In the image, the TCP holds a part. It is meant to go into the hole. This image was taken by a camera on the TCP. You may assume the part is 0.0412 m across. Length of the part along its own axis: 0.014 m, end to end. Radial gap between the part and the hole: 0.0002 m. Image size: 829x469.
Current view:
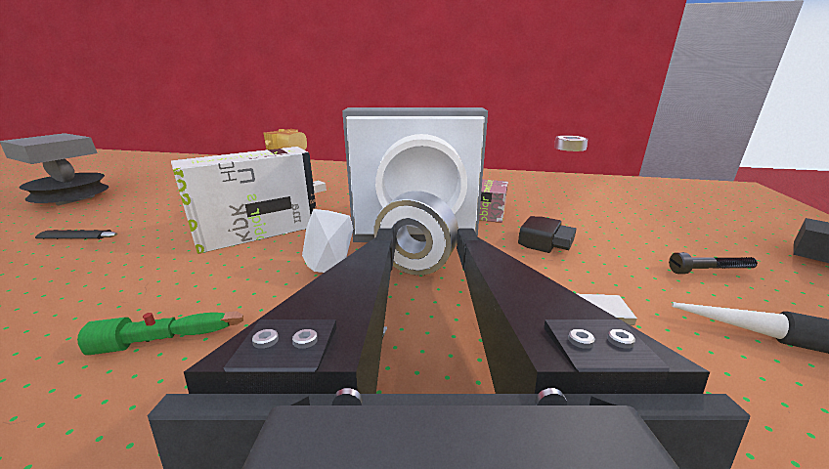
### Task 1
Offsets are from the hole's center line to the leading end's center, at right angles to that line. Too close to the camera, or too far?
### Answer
Too far.
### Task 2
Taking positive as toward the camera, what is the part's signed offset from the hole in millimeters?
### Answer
-20.3 mm
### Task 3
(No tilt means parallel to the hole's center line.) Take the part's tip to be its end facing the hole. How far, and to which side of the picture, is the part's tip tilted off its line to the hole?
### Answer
20.6° to the right
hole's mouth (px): [421, 185]
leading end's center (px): [420, 228]
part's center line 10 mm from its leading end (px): [413, 236]
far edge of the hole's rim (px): [423, 222]
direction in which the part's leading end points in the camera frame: [0.35, -0.41, 0.84]
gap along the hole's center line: 9.0 mm
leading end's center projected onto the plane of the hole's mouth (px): [420, 221]
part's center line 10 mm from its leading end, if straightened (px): [420, 236]
